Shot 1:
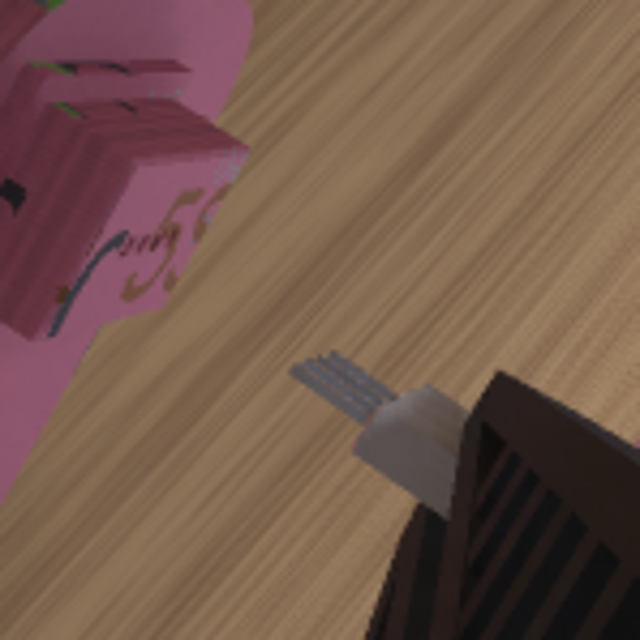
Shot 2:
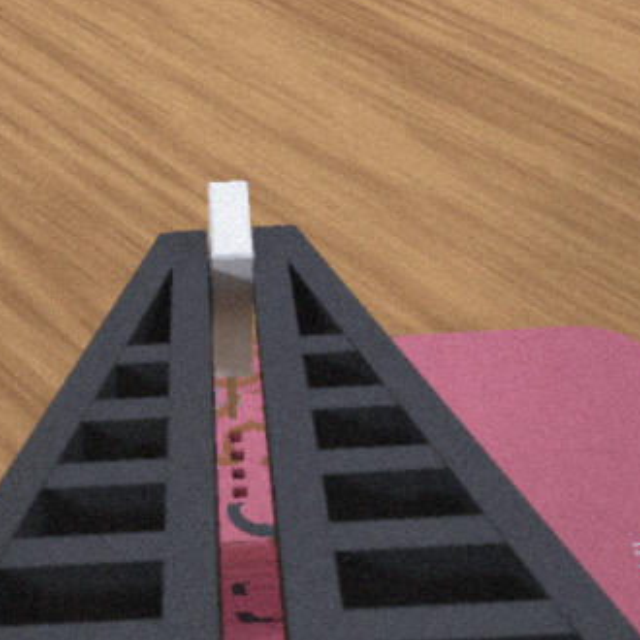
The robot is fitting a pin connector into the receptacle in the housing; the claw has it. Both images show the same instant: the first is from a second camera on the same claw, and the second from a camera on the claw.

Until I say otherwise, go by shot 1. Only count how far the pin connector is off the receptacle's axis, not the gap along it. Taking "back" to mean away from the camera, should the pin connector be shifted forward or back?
back
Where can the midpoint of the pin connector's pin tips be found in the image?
(311, 360)
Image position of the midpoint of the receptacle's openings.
(150, 242)
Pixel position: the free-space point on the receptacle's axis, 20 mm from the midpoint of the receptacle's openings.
(403, 405)
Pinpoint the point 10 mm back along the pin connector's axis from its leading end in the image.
(440, 451)
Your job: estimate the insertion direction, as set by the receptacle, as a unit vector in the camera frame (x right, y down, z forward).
[-0.83, -0.53, 0.17]
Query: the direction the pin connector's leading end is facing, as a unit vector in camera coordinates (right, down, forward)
[-0.81, -0.56, 0.16]
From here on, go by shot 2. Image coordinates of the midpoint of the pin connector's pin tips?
(230, 387)
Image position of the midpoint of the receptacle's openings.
(237, 463)
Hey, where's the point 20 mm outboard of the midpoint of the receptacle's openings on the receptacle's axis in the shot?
(229, 309)
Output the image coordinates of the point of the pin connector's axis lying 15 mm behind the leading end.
(230, 260)
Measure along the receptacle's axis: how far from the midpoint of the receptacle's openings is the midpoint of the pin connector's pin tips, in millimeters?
14 mm
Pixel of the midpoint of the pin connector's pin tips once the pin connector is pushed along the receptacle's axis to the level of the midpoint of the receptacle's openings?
(236, 496)
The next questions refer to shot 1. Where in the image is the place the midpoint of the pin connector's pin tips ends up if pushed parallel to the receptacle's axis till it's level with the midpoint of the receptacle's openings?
(128, 242)
